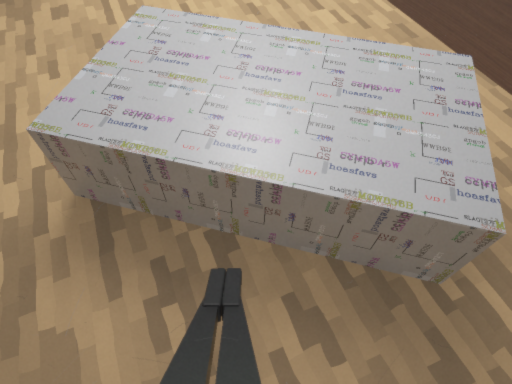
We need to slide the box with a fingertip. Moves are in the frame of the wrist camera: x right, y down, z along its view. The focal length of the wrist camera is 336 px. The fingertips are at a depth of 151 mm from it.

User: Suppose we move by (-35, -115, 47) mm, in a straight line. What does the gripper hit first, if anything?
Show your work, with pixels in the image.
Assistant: Path of the gripper's tip: (226, 275) to (174, 60)
Height above the table: 29 mm to 57 mm
After 39 mm, a finger hits the box at (219, 191).
Answer: The box

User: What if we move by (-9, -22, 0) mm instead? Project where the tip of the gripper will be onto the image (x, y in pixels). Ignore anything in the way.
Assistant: (206, 226)

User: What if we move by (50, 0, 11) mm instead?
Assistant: (332, 270)

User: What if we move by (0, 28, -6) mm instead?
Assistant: (225, 343)

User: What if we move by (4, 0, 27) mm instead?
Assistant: (238, 262)

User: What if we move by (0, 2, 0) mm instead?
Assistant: (226, 280)

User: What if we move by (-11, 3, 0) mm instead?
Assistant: (201, 282)
